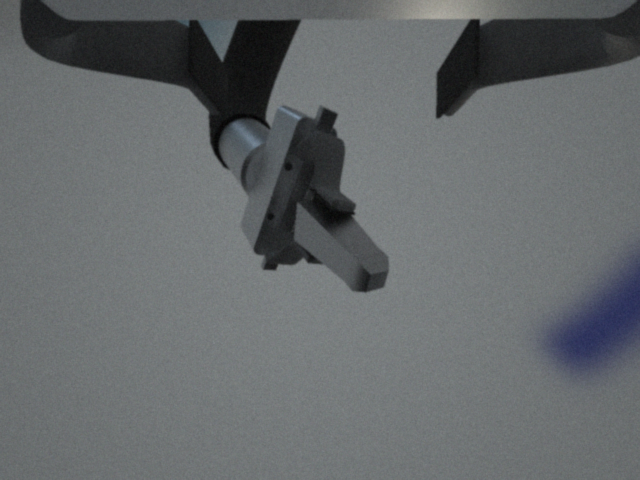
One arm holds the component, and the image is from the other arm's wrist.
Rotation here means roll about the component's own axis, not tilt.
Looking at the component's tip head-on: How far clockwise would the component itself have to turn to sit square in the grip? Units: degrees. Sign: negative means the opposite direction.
17
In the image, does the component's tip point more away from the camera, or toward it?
toward
